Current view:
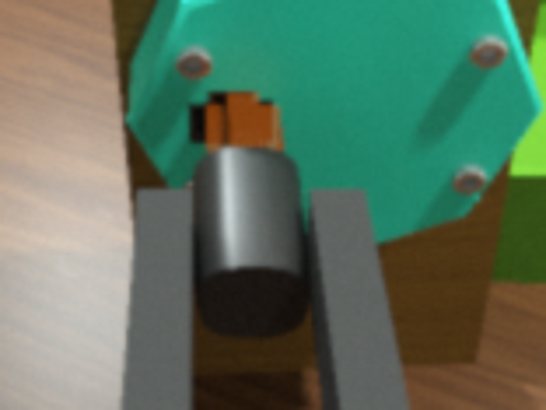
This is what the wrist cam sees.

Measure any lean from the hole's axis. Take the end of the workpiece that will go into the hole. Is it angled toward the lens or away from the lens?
Away from the lens

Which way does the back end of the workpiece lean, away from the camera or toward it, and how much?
Toward the camera, 3.9 degrees.

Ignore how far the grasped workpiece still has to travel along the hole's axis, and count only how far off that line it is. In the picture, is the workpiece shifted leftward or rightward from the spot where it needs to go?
It's shifted rightward.
